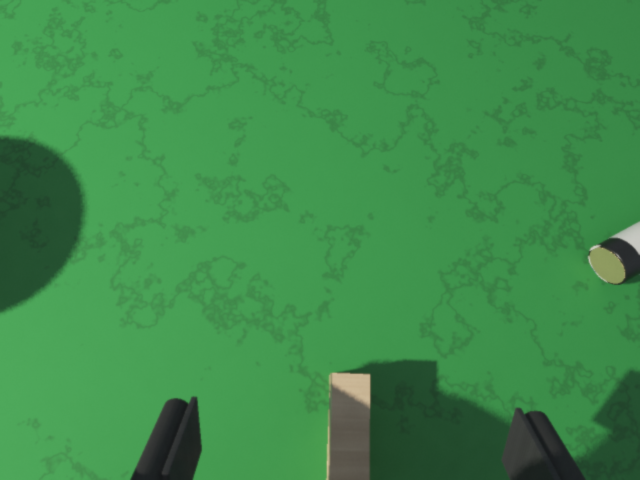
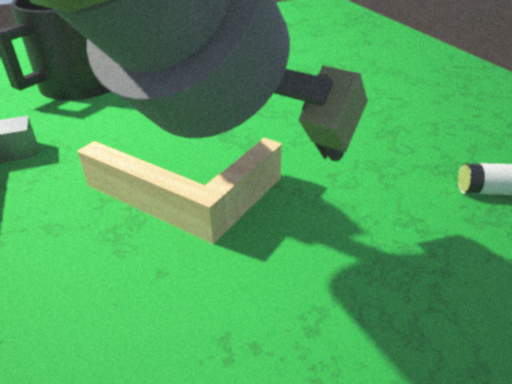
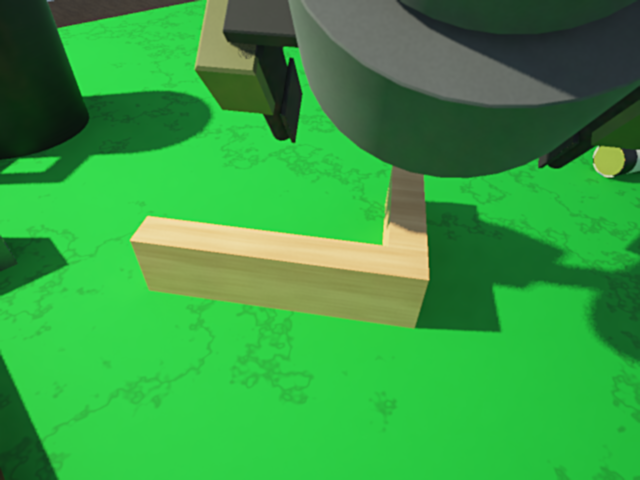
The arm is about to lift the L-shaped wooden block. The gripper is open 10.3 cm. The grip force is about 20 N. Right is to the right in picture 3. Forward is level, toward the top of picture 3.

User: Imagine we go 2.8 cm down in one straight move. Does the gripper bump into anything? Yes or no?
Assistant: No
